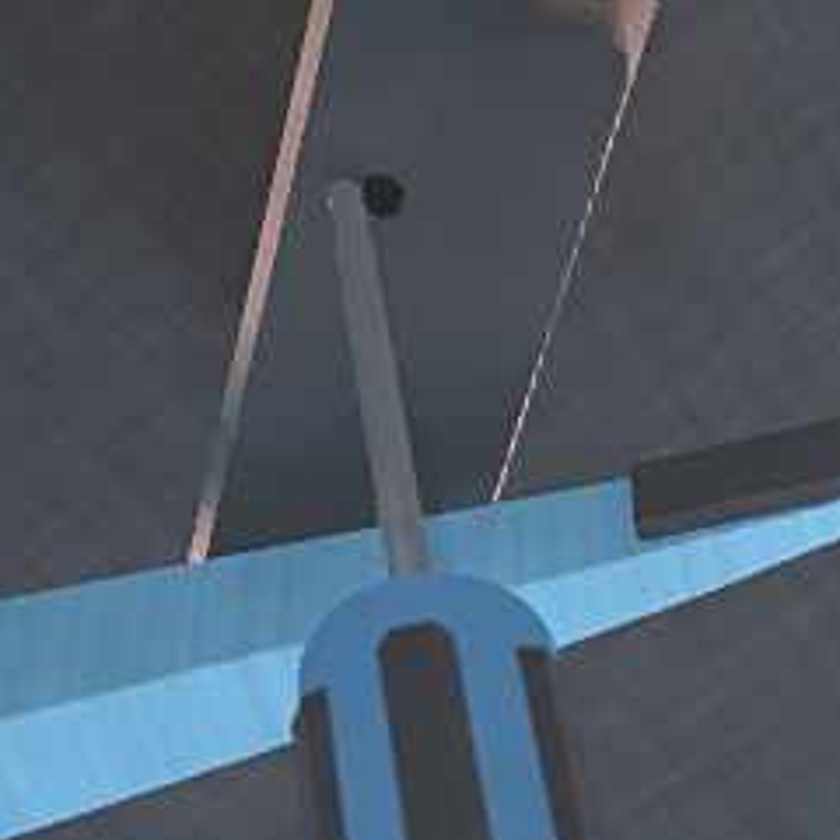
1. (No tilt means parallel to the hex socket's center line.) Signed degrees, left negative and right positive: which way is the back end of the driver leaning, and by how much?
+10°
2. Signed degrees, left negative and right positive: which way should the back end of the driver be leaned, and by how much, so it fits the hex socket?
-10°
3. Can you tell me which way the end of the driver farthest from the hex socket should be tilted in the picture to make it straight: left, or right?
Left
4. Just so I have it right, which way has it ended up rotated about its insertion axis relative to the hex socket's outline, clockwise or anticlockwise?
Anticlockwise
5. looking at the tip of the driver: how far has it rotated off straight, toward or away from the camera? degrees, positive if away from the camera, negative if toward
-7°
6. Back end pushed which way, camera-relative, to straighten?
Toward the camera.
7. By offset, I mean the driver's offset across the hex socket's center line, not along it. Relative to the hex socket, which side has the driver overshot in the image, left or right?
Left
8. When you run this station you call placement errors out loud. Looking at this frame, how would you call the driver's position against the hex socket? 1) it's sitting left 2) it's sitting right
1
